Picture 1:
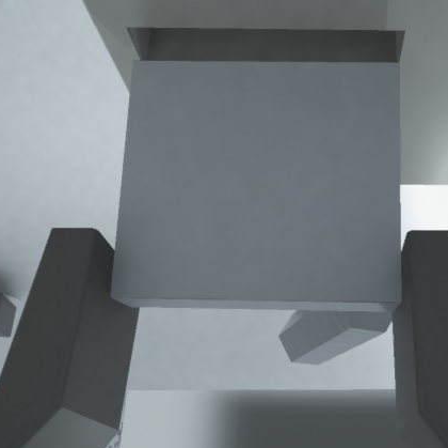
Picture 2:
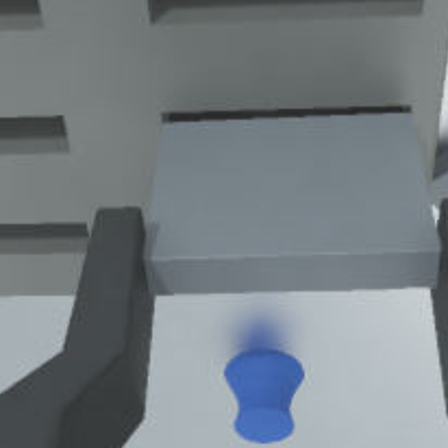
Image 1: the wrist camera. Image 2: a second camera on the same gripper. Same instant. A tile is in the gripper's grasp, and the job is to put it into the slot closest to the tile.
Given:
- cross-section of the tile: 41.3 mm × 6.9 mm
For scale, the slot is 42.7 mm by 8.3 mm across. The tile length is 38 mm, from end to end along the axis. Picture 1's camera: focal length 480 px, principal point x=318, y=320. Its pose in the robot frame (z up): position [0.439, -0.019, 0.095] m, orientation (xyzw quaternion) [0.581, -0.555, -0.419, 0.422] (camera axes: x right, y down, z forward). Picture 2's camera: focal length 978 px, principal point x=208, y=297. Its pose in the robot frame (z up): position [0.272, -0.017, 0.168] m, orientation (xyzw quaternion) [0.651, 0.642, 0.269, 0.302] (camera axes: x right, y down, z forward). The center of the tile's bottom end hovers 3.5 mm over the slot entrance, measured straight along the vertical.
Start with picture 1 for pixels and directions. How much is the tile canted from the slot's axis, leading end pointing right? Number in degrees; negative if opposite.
-1
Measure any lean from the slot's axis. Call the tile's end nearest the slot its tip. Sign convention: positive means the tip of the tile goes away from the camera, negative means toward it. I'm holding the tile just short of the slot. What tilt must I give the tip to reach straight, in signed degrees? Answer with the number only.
7
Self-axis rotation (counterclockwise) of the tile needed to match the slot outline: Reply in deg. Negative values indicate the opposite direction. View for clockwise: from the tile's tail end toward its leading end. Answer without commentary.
-1
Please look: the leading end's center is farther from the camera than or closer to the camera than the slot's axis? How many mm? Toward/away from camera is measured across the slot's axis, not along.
1.3 mm farther
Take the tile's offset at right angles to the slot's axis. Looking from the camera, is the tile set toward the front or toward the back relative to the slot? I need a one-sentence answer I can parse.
It is set toward the back.
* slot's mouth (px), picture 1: x=268, y=51
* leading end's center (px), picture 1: x=268, y=75
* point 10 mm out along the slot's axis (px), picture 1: x=265, y=102
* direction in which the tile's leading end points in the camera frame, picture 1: [0.02, -0.99, 0.17]
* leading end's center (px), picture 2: x=285, y=135
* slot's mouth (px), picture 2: x=285, y=128
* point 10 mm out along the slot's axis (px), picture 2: x=286, y=165
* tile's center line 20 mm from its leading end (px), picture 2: x=288, y=202
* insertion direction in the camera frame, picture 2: [0.04, -0.74, 0.67]
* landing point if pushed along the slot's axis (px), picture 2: x=285, y=122
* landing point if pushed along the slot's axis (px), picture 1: x=269, y=58
